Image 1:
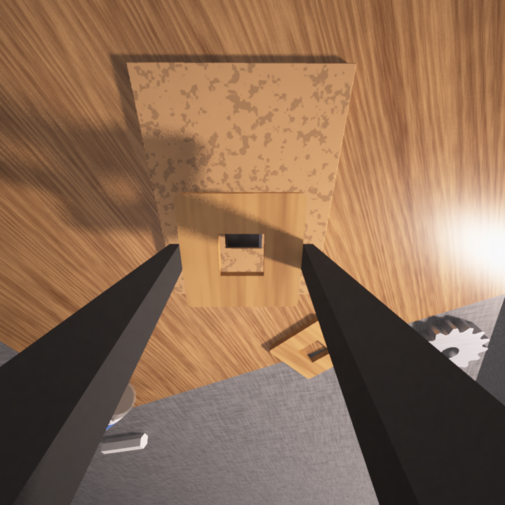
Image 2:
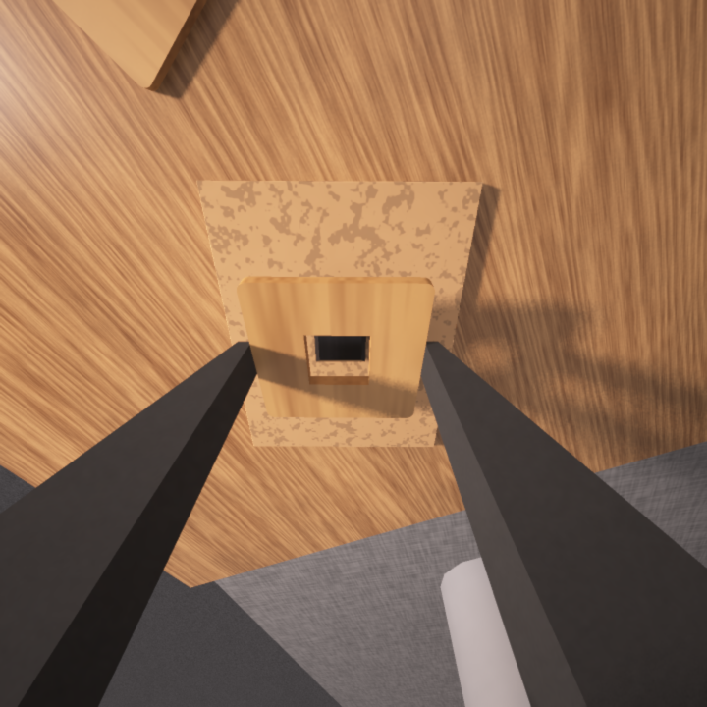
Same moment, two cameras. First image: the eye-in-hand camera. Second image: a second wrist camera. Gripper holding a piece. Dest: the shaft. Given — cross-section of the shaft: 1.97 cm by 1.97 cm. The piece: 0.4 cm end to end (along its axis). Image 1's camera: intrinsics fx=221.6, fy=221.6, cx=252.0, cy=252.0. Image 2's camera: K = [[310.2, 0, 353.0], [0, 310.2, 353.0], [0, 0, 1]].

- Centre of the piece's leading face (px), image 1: [241, 252]
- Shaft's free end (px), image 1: [243, 233]
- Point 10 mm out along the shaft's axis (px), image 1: [242, 241]
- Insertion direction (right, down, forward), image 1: [0.00, -0.49, 0.87]
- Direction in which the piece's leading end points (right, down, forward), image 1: [-0.01, -0.37, 0.93]
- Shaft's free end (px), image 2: [340, 341]
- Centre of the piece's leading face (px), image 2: [338, 353]
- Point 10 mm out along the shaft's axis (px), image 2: [339, 355]
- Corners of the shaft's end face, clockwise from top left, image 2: [317, 321], [362, 322], [361, 360], [319, 360]
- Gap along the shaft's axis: 14.4 mm
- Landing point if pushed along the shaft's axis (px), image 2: [340, 334]
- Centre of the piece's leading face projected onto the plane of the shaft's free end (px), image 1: [243, 238]
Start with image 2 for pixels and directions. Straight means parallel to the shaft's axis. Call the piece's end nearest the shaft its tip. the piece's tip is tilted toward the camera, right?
yes
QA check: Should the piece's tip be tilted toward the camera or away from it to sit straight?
The tip should be tilted 8° away from the camera.
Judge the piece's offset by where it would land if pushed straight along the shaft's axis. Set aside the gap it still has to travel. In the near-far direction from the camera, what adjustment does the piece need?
Move it farther from the camera.
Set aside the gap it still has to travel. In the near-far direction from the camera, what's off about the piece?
It's too near the camera.
